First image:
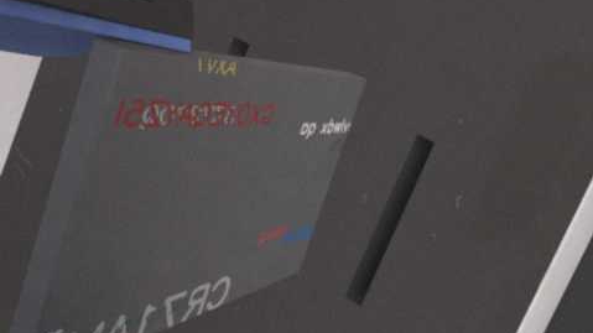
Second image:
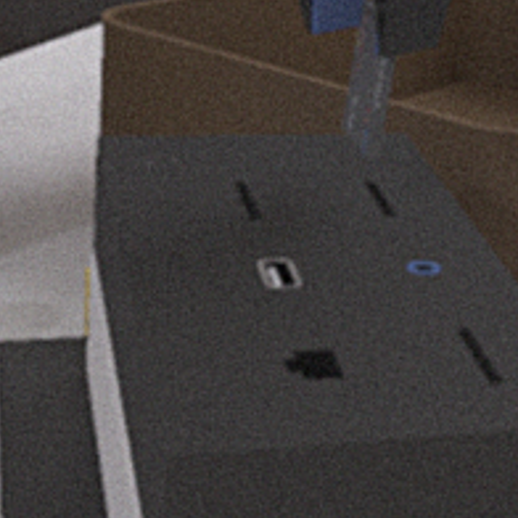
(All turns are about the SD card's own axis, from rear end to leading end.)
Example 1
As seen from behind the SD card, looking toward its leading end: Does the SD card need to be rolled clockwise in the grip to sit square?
No

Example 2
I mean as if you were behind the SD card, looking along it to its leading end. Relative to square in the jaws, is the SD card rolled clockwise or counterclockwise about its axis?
Clockwise

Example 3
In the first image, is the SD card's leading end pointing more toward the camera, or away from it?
Away

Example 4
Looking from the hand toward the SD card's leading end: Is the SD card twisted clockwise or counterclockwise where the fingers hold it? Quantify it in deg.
Clockwise, 21°
